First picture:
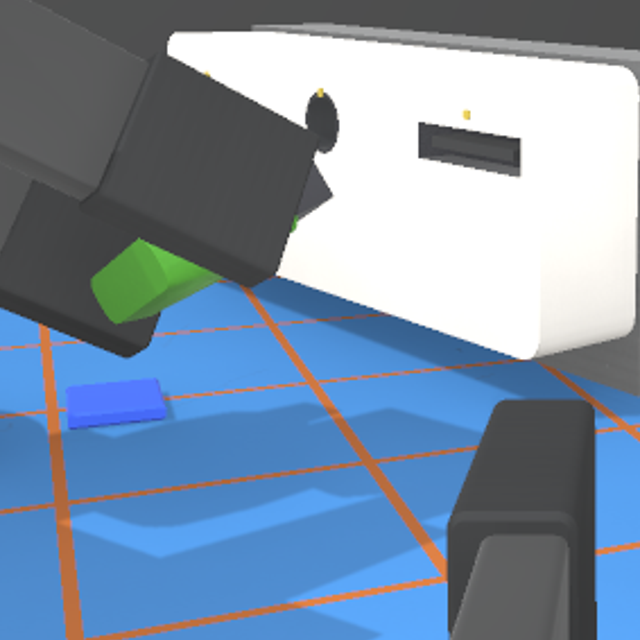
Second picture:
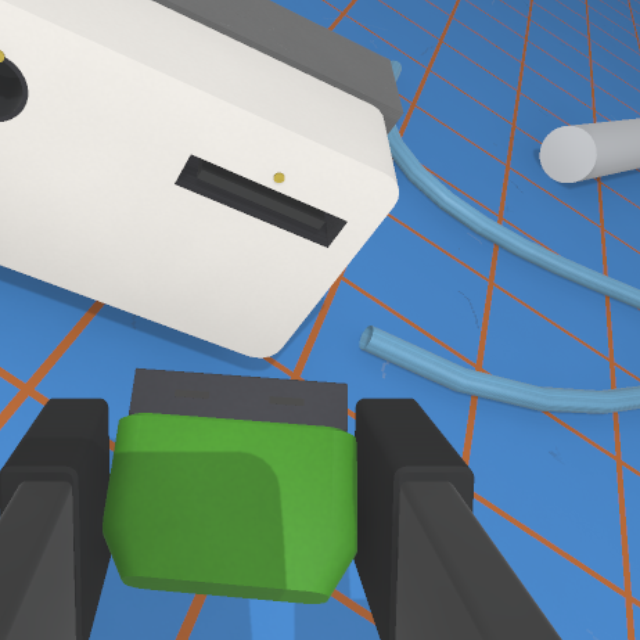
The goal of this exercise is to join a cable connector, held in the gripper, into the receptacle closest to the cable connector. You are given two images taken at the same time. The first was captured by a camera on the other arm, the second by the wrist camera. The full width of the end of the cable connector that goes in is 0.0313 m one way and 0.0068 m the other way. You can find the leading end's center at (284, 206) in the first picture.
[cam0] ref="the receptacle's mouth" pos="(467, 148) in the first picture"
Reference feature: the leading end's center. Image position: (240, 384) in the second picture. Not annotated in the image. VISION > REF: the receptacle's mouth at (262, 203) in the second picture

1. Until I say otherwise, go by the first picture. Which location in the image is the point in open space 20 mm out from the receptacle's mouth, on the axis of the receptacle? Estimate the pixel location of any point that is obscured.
(375, 157)

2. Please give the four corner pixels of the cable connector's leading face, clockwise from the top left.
(238, 215), (313, 158), (335, 196), (258, 249)

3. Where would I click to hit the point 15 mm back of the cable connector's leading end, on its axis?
(208, 243)

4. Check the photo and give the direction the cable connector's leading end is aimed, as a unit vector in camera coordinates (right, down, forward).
[0.63, -0.39, 0.68]

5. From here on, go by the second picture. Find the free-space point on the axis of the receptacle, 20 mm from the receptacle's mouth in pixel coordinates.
(262, 276)

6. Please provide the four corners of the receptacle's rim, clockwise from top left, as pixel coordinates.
(190, 154), (347, 221), (327, 248), (174, 184)

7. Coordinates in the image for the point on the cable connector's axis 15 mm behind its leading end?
(233, 482)

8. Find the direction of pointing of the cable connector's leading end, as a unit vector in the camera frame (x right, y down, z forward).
[0.09, -0.85, 0.53]

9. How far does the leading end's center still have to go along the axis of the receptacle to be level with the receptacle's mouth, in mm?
38 mm

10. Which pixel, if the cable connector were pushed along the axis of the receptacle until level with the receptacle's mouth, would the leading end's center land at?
(244, 229)

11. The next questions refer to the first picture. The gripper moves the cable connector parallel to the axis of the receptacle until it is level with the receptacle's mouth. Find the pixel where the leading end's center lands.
(467, 184)

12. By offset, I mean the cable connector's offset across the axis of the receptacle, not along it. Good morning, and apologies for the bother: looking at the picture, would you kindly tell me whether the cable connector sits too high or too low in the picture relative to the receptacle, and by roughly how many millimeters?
Too low, by 7 mm

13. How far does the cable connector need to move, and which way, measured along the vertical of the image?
7 mm toward the top

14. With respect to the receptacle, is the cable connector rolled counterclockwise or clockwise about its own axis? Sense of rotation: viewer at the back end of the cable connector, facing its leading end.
counterclockwise

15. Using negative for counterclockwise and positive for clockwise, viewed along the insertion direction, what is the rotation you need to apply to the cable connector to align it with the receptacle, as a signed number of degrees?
+26°

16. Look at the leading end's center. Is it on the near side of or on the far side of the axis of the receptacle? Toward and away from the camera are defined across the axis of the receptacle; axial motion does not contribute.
far side

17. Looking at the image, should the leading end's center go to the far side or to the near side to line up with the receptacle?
near side

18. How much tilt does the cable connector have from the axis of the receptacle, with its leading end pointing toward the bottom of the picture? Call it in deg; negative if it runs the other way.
-17

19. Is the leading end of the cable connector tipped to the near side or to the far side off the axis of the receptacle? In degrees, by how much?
2° to the far side

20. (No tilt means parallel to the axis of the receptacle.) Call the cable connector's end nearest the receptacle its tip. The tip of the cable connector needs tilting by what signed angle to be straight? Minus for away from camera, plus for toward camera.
+2°

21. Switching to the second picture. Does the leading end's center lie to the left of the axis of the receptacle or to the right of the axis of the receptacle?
left

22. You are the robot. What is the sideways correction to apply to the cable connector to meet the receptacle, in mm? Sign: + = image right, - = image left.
+3 mm
